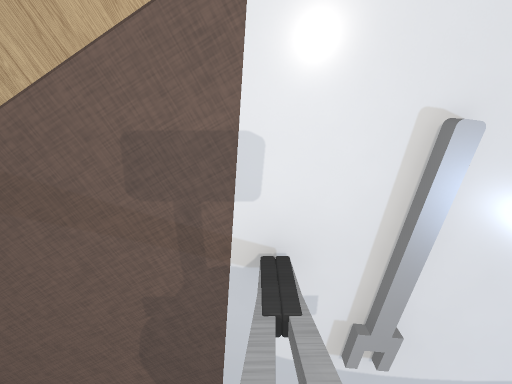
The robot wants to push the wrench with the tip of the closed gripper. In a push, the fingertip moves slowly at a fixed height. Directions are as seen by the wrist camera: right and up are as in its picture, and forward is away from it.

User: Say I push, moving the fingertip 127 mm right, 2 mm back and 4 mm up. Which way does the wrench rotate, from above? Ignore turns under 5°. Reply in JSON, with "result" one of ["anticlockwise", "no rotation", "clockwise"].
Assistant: {"result": "clockwise"}

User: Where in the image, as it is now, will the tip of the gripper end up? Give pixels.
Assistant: (495, 259)

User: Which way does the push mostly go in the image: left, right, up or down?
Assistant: right
